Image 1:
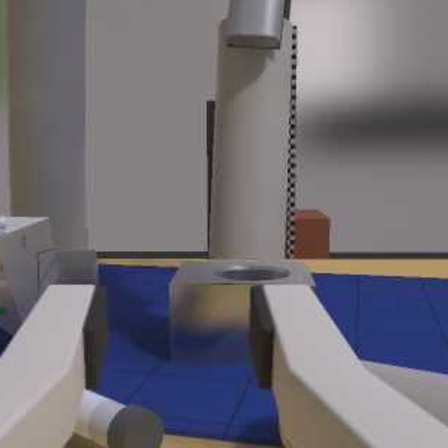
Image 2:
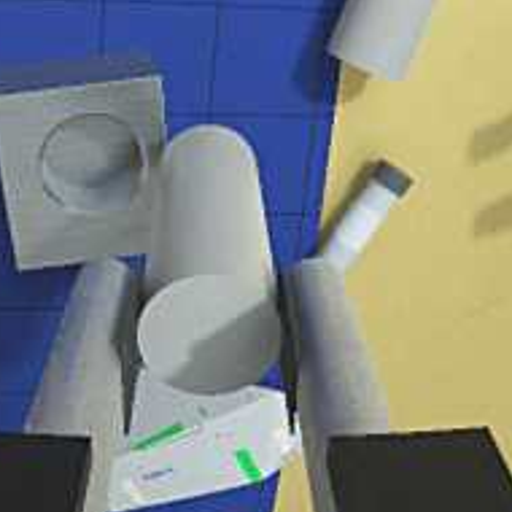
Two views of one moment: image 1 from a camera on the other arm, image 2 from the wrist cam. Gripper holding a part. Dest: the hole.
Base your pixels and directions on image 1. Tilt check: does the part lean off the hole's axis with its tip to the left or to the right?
left
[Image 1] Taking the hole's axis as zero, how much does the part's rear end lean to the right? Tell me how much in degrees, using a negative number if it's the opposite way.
+2
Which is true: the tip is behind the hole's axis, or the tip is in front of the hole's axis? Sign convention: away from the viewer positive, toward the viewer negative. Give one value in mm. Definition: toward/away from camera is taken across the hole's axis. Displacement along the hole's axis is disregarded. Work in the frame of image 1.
-34
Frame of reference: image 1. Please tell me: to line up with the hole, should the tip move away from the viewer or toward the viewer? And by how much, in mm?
34 mm away
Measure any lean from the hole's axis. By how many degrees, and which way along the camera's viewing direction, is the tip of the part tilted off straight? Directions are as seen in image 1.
11° toward the camera
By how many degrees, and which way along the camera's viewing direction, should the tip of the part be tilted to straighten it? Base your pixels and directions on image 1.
11° away from the camera
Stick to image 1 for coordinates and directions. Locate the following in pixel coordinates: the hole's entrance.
[251, 272]
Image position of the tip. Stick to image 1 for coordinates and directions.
[246, 259]
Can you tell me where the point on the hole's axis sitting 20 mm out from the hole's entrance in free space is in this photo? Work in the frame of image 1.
[251, 227]
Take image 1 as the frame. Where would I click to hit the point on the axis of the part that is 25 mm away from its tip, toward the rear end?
[248, 194]
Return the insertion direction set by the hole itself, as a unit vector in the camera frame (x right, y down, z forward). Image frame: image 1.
[0.01, 0.99, 0.12]
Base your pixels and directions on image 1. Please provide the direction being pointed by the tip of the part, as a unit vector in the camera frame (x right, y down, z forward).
[-0.05, 1.00, -0.07]
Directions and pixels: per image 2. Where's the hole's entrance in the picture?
[92, 165]
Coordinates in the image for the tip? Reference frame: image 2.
[207, 170]
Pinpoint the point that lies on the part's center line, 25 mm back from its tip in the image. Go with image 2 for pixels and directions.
[208, 204]
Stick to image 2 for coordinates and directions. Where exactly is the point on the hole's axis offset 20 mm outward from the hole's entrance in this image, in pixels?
[97, 191]
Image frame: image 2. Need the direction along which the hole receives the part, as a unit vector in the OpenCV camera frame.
[-0.19, -0.29, 0.94]
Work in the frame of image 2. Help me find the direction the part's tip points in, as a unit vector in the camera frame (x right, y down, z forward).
[-0.01, -0.27, 0.96]
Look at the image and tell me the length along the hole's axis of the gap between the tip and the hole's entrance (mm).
12
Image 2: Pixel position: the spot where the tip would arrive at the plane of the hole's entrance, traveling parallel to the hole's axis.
[200, 156]
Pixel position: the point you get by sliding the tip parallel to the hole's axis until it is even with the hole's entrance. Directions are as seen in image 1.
[246, 289]
